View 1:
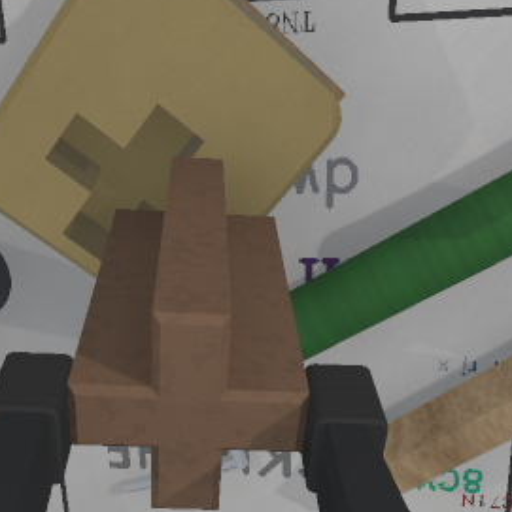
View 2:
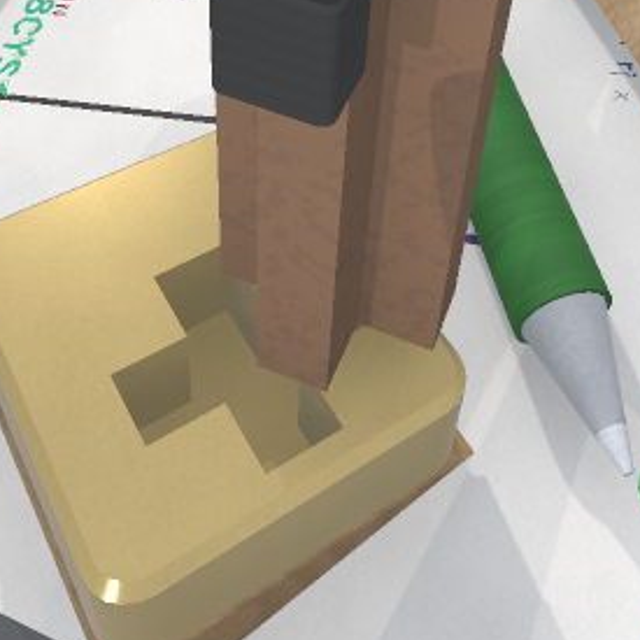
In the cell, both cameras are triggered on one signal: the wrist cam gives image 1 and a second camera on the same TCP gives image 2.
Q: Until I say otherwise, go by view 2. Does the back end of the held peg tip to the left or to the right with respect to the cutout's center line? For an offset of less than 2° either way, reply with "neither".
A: neither
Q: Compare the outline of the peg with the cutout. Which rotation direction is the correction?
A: Clockwise
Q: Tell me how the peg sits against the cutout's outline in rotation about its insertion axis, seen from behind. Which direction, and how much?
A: Counterclockwise, 36 degrees
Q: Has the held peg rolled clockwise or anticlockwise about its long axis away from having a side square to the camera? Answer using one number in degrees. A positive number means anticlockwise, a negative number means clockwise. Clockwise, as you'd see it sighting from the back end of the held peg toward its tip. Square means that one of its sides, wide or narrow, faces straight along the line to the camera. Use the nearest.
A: -19
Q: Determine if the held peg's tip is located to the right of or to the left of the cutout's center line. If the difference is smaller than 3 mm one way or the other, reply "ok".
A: right
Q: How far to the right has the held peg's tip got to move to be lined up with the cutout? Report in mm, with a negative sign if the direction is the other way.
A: -14.0
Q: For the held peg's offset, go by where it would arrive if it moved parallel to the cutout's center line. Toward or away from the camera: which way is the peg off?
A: Away from the camera
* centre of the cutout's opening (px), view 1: x=131, y=188
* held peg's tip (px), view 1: x=194, y=233
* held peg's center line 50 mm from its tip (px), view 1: x=191, y=339
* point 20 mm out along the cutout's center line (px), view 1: x=123, y=220
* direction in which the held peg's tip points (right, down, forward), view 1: [-0.02, -0.55, 0.83]
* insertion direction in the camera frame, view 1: [-0.02, -0.55, 0.83]
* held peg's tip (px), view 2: x=337, y=286
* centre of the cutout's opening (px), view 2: x=243, y=348
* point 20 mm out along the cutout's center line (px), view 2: x=242, y=268
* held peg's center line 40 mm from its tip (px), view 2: x=352, y=110
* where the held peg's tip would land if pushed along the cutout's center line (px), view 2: x=337, y=292
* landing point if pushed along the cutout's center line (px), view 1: x=194, y=231
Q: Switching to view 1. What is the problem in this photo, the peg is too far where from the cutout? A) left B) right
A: B
